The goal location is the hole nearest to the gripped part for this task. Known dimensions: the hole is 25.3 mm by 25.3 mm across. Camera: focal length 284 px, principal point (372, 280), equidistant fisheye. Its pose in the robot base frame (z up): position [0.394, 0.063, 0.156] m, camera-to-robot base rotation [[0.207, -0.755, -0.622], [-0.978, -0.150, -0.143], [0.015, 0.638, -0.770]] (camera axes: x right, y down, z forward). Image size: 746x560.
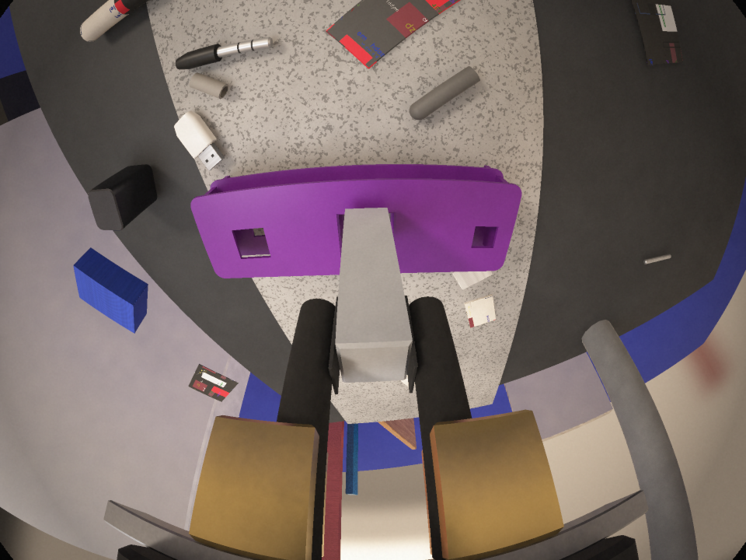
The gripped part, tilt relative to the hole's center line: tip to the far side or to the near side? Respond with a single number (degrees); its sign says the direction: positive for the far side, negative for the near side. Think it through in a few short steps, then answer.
If it were straight, the gripped part would be seen about 29° from end-on
It's seen about 29° from end-on
Its rear end leans 29 - 29 = 0°
Answer: 0
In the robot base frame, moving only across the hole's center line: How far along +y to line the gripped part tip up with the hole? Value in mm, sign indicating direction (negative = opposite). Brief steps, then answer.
Move right ≈ 0.3 mm, along [0.19, -0.98, 0.00]
Move to the far side ≈ 9.8 mm, along [-0.98, -0.19, 0.00]
y: 0.3 × -0.98 + 9.8 × -0.19 = -2.2 mm
Answer: -2.2
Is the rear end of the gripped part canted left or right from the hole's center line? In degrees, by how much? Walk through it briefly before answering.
Tip at (366, 225)
50 mm back along its center line: (371, 306)
If it were straight, that would be at (366, 306)
The difference has a component of 4.9 px right
At about 3.32 px/mm, that's 4.9 / 3.32 = 1.5 mm
Its rear end leans asin(1.5 / 50) = 2° that way, so its tip points left
Answer: 2 deg right
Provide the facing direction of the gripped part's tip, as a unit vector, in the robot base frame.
[0.00, 0.03, -1.00]
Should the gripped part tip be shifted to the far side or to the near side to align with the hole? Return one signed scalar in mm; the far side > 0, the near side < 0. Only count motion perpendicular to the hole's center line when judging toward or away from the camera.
9.8
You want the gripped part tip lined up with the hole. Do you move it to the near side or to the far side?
far side
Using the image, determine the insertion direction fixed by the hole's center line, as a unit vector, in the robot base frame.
[0.00, 0.00, -1.00]
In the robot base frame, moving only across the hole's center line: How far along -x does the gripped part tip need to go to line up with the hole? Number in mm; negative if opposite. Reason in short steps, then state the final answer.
Move right ≈ 0.3 mm, along [0.19, -0.98, 0.00]
Move to the far side ≈ 9.8 mm, along [-0.98, -0.19, 0.00]
x: 0.3 × 0.19 + 9.8 × -0.98 = -9.5 mm
Answer: 9.5
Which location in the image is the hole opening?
(367, 238)
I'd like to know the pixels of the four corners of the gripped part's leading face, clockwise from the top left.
(347, 209), (384, 208), (384, 240), (349, 241)
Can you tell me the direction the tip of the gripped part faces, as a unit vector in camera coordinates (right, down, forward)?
[-0.04, -0.64, 0.76]
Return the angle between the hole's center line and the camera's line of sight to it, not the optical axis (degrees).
31
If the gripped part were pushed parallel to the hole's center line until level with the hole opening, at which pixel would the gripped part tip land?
(366, 220)
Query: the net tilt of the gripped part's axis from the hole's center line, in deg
2
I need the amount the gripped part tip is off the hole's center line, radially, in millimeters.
9.8
